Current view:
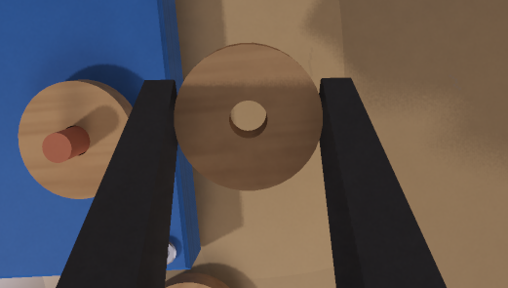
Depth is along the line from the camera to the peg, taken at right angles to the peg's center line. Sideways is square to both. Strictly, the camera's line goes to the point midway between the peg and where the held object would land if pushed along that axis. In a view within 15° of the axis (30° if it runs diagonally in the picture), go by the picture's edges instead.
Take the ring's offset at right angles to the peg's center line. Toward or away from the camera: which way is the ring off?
Toward the camera
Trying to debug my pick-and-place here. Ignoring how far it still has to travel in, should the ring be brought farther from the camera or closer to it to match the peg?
Farther
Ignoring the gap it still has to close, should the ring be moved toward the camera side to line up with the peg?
No
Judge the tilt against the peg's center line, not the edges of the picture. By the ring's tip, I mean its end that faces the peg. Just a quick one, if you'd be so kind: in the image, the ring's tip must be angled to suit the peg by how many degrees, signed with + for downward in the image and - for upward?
+6°
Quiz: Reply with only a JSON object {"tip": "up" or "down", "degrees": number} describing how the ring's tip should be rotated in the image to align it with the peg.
{"tip": "down", "degrees": 6}
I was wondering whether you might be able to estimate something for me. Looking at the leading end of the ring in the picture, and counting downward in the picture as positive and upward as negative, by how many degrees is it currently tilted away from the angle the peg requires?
-6°
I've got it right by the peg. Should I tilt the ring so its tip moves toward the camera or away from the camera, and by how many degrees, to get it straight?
Tip toward the camera, 3°
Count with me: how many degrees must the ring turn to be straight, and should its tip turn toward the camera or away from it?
3 degrees, toward the camera.
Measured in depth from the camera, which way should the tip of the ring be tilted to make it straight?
Toward the camera
